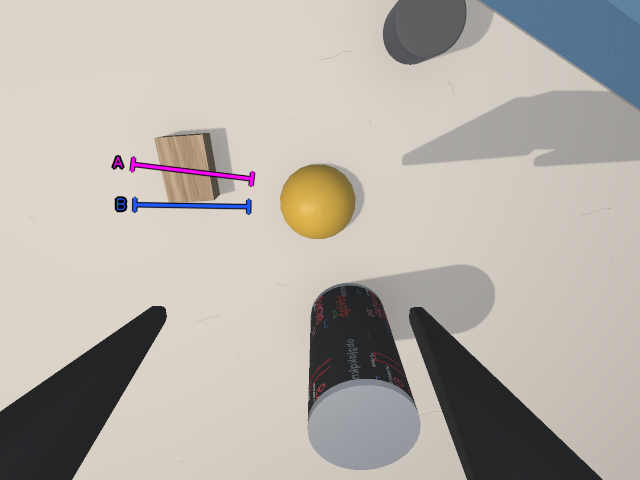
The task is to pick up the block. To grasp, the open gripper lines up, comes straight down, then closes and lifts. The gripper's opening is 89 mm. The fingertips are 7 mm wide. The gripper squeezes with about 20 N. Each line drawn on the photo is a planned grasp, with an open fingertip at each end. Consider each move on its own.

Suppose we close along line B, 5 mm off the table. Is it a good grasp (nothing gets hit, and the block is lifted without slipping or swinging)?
No

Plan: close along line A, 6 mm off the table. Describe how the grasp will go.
It's held firmly, and lifts cleanly.
